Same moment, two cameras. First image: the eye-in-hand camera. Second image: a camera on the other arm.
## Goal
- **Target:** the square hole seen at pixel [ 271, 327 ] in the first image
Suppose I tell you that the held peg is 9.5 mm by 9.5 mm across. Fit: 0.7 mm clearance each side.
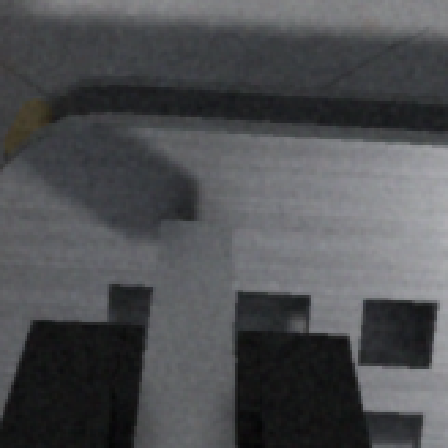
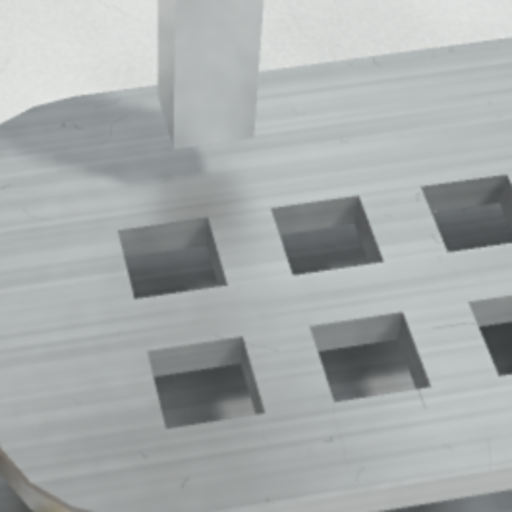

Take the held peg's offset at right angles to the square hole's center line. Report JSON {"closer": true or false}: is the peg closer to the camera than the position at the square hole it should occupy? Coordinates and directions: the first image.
{"closer": true}

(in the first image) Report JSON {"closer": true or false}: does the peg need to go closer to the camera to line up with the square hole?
{"closer": false}

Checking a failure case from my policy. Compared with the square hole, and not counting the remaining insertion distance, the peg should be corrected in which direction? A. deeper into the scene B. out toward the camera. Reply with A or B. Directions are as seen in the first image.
A

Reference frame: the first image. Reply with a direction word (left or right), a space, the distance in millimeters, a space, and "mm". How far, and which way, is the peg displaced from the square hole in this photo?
left 10.5 mm

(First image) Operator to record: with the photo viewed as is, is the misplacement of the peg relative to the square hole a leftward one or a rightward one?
Leftward
